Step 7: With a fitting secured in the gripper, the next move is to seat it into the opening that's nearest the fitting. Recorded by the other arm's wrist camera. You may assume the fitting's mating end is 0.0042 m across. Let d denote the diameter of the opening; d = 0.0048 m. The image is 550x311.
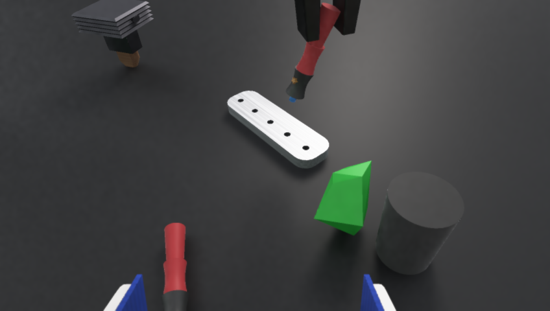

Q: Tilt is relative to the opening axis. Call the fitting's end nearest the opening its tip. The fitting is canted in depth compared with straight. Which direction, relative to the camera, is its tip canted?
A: Toward the camera
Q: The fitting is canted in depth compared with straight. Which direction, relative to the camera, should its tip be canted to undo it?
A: Away from the camera
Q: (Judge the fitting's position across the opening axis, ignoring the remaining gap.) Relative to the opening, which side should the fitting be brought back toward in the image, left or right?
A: Left
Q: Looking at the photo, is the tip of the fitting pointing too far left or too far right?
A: It's pointing too far left.
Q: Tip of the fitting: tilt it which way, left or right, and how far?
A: 21° to the right
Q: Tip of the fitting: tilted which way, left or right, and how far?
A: 21° to the left
